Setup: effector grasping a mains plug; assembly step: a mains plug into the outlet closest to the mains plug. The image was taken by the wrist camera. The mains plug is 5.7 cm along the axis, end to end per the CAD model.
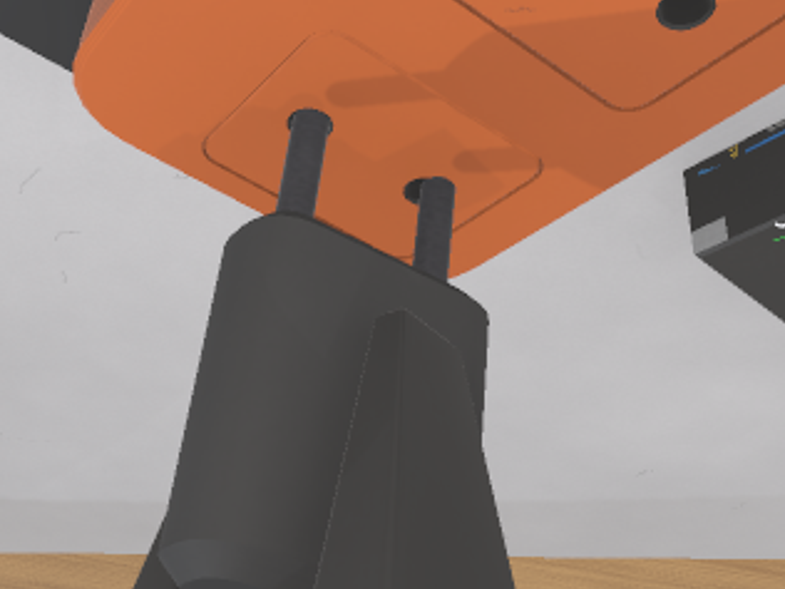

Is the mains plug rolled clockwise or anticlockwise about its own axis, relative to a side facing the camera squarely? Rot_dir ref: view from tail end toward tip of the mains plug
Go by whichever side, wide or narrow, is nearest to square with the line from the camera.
Clockwise
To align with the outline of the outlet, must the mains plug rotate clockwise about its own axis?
Yes
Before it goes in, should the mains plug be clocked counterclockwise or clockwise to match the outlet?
clockwise
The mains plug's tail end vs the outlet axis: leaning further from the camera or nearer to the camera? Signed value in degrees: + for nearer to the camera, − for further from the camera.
-2.8
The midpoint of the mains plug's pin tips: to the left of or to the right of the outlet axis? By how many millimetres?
0.8 mm right
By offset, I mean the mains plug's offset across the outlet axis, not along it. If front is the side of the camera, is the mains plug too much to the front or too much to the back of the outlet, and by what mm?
Too much to the front, 5.2 mm.
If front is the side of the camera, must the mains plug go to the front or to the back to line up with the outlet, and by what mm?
To the back, 5.2 mm.
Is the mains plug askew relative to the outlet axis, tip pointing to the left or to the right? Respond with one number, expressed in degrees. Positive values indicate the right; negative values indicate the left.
2.2
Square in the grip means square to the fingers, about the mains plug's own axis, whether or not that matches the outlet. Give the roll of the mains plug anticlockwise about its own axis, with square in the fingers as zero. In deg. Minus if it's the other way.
15.5
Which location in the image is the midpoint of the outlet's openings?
(369, 159)
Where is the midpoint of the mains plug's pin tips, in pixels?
(376, 152)
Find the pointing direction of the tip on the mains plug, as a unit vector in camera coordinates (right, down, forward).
[0.16, -0.85, 0.50]
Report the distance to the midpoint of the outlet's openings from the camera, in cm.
13.4 cm
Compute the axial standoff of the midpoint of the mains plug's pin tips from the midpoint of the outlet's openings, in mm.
3.3
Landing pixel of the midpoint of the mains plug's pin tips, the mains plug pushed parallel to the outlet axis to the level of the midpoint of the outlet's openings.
(378, 132)
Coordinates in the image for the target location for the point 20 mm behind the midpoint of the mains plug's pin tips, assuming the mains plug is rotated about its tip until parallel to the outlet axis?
(365, 286)
